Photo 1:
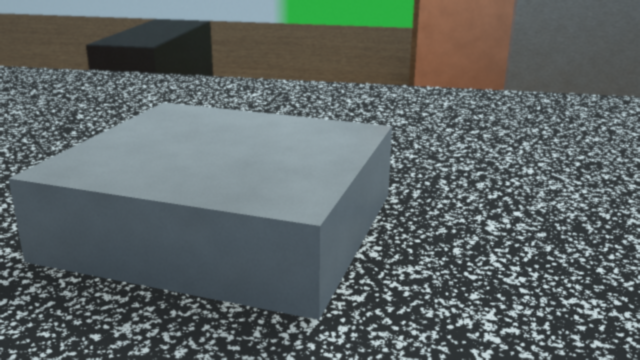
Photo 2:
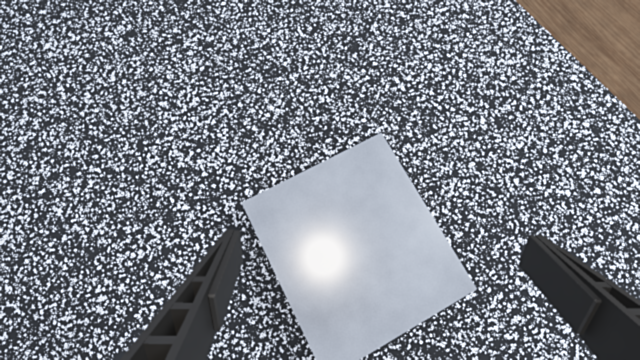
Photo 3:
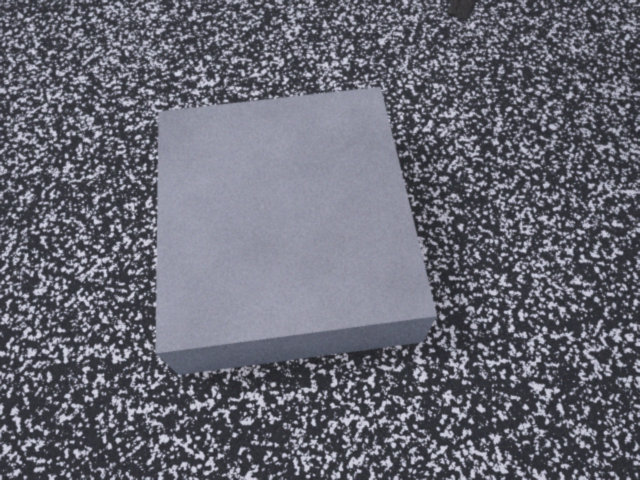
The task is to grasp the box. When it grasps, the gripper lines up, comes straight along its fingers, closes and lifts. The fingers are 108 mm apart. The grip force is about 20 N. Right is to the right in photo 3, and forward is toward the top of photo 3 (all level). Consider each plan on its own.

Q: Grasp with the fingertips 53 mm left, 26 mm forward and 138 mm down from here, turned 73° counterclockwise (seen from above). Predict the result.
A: A finger hits the box on the way in.

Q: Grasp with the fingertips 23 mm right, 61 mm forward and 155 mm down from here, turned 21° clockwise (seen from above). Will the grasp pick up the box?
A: No
